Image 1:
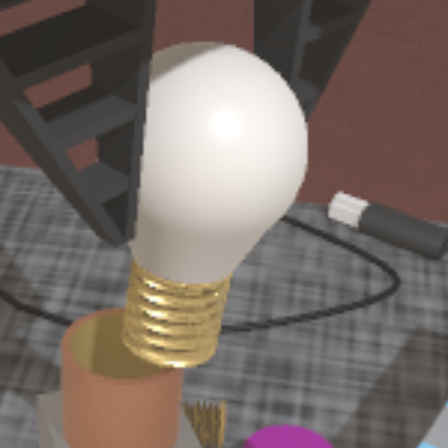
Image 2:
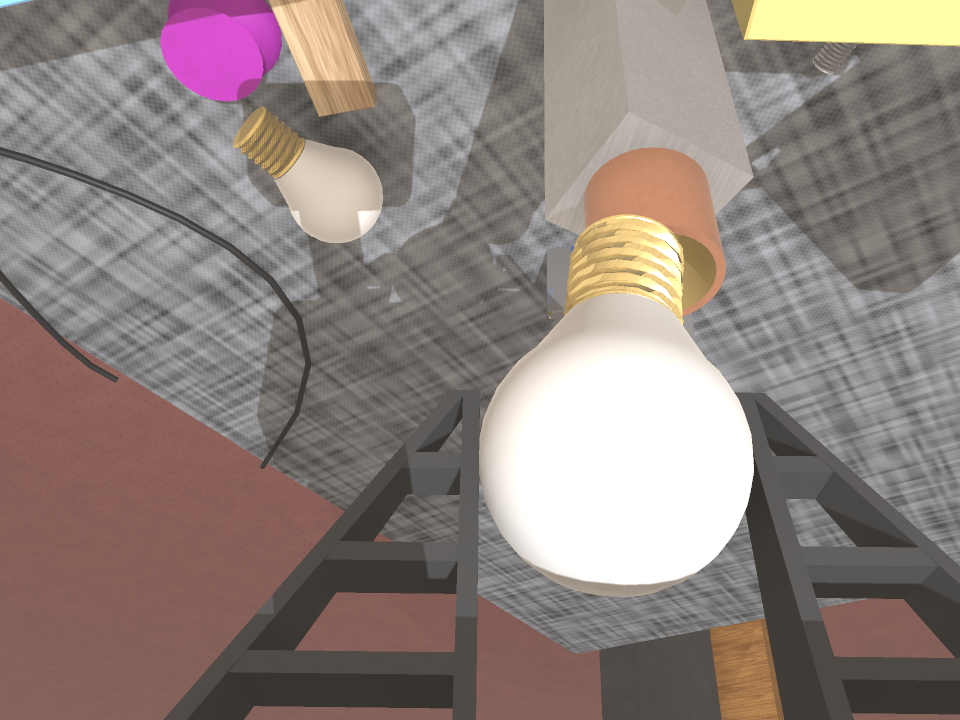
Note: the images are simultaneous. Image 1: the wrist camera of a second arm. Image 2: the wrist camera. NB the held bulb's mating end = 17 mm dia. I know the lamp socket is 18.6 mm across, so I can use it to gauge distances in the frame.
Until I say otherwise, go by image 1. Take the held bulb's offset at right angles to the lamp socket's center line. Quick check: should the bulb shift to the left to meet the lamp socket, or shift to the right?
It should shift to the left.
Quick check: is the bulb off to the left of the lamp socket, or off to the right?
It's off to the right.
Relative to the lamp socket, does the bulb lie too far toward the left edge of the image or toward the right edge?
It lies too far toward the right edge.
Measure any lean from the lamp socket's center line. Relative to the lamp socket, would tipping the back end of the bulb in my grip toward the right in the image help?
No
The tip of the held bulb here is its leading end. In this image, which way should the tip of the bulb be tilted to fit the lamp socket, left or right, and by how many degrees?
Right, 5 degrees
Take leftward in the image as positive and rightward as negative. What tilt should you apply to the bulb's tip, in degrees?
-5°
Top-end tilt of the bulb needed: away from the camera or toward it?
The top end needs tilting 4° toward the camera.
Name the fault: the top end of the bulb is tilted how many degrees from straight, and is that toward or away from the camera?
4 degrees away from the camera
